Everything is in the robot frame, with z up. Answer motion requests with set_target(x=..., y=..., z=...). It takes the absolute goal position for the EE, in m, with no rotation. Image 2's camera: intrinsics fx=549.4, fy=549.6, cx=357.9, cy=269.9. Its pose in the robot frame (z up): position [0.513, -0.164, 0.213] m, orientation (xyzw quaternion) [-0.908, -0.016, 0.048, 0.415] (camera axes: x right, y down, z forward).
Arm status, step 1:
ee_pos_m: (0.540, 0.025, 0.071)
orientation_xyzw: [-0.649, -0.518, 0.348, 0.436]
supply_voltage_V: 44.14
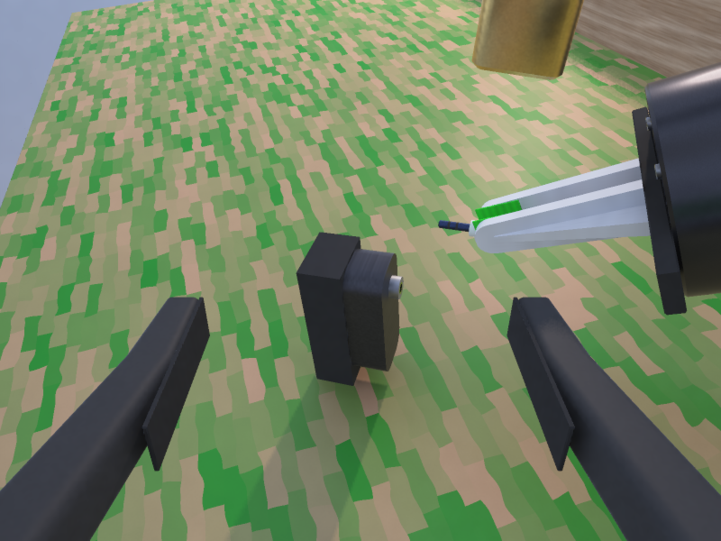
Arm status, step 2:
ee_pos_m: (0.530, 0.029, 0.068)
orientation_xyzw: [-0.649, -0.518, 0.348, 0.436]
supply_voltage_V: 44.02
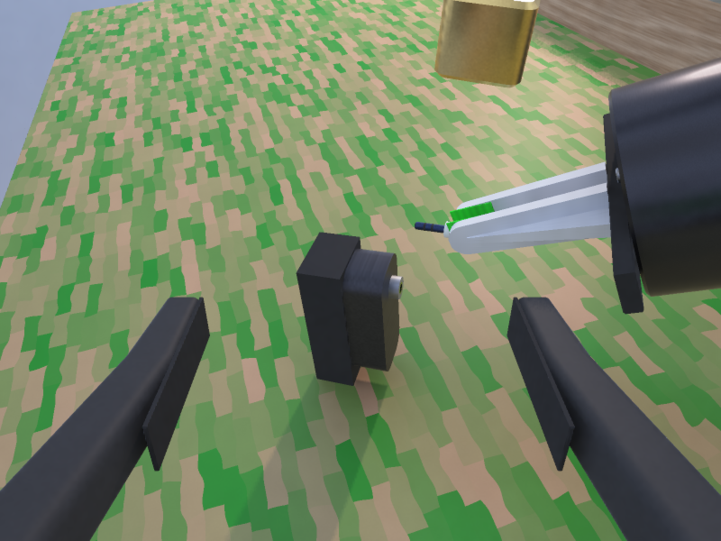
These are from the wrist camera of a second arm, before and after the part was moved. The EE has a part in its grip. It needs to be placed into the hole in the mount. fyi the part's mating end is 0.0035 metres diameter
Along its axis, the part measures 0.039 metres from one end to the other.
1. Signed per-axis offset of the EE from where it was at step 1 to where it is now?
(-0.010, 0.004, -0.003)
